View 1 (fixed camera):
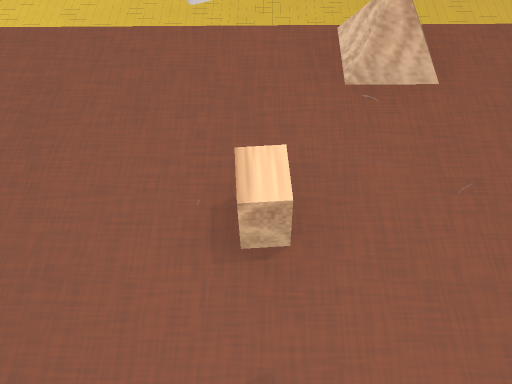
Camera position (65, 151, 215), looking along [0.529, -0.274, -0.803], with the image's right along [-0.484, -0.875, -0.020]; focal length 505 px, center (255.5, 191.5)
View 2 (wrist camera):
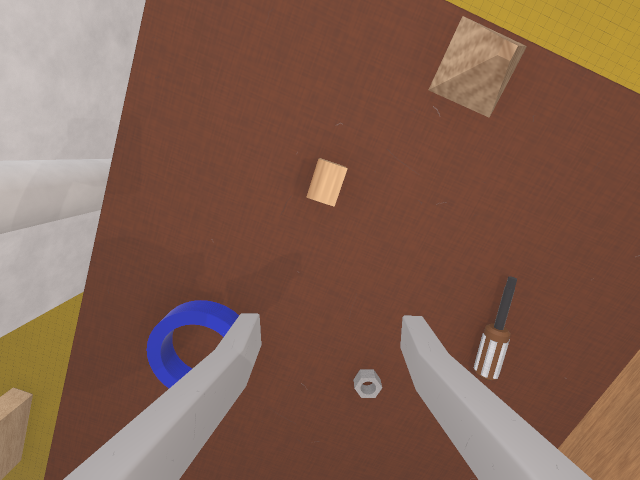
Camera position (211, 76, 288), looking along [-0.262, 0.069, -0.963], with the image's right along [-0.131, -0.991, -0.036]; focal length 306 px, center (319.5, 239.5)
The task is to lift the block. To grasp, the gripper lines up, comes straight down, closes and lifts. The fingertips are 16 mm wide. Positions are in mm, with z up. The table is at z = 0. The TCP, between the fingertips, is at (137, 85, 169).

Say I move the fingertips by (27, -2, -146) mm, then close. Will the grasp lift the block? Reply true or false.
false

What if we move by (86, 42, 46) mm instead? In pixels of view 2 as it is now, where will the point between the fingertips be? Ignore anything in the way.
(104, 134)

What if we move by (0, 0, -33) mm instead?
(330, 297)

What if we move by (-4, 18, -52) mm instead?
(302, 293)

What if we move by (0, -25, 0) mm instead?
(388, 325)

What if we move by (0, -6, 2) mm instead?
(344, 332)

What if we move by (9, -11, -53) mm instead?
(347, 267)

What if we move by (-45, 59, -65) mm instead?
(254, 344)

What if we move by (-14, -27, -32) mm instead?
(382, 316)
